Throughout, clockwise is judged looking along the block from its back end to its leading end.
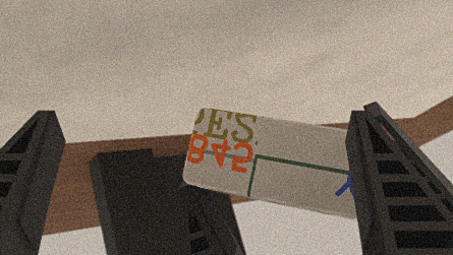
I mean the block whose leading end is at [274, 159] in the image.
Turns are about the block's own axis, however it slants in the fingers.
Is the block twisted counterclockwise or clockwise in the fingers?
Counterclockwise
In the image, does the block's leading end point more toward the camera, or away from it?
Toward
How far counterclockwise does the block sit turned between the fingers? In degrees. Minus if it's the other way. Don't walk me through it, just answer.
+30
